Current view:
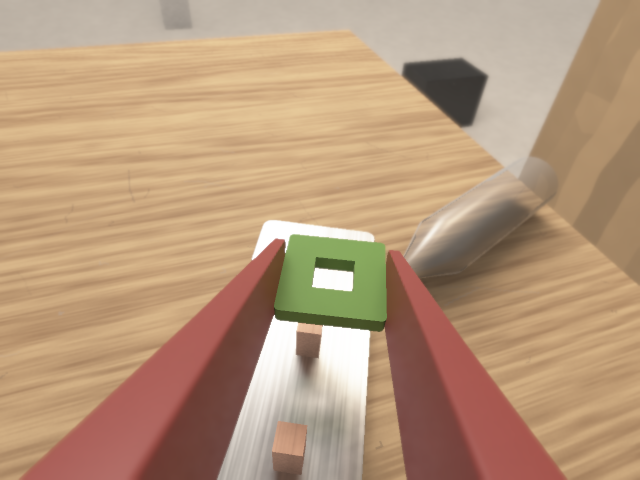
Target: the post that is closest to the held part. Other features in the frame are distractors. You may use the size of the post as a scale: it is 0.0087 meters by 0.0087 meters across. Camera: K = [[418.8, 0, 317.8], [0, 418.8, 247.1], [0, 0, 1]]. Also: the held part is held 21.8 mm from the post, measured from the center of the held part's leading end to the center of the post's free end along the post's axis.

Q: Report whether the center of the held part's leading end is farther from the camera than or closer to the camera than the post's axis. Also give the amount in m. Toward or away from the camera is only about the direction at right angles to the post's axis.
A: closer, 0.0004 m
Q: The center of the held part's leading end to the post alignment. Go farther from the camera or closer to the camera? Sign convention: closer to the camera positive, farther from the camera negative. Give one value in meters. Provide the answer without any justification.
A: -0.0004
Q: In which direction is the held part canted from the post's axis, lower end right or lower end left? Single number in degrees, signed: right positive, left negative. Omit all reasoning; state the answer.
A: 0
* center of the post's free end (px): (310, 322)
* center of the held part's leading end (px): (332, 284)
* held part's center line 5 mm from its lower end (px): (333, 274)
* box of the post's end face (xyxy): [296, 311, 323, 334]
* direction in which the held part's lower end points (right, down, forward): [-0.05, 0.71, 0.70]
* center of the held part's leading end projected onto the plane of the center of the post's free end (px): (328, 325)
